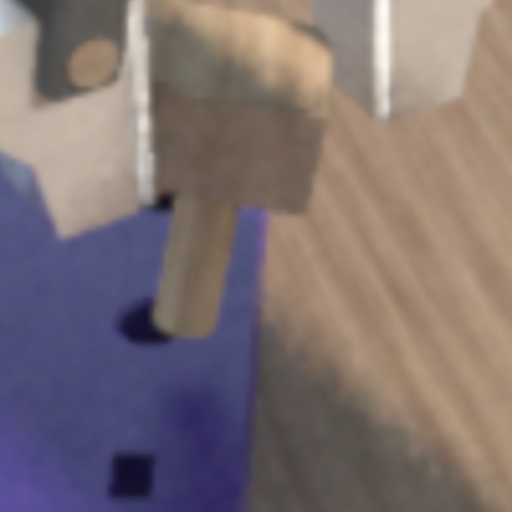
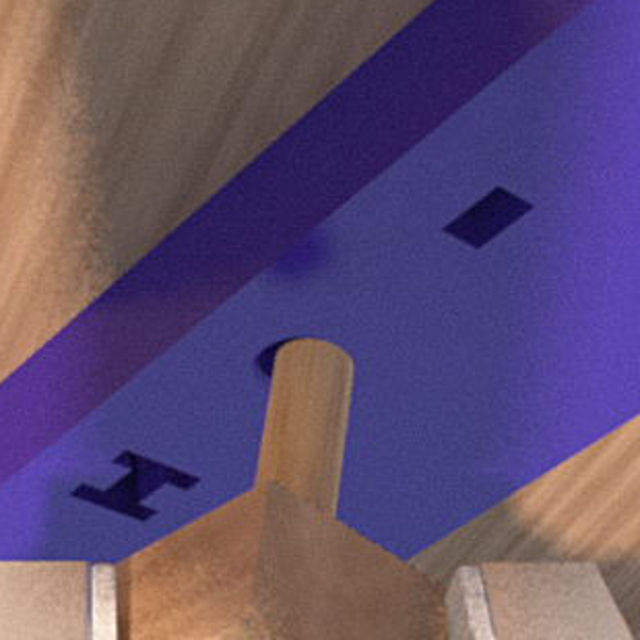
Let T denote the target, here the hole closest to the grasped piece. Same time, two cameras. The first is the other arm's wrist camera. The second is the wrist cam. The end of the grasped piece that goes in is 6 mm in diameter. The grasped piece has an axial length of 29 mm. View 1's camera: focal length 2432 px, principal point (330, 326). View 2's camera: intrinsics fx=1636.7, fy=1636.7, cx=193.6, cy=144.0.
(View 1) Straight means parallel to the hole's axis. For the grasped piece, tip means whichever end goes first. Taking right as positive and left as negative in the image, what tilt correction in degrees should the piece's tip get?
12°
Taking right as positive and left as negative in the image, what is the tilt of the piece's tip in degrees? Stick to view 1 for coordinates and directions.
-12°
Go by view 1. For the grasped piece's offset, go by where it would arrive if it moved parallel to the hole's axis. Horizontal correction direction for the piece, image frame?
left
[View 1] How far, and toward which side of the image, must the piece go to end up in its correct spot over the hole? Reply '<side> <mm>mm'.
left 3.3mm
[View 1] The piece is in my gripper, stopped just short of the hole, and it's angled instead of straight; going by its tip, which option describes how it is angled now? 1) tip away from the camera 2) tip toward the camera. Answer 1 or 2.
2
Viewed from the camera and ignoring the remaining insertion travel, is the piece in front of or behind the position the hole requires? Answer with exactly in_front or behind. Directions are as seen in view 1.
in_front
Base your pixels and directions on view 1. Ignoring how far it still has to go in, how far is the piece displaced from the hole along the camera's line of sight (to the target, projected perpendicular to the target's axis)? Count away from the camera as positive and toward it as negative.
-6.3 mm
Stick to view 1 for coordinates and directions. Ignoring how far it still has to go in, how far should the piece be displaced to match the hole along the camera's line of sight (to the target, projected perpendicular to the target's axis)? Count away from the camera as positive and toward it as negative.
+6.3 mm
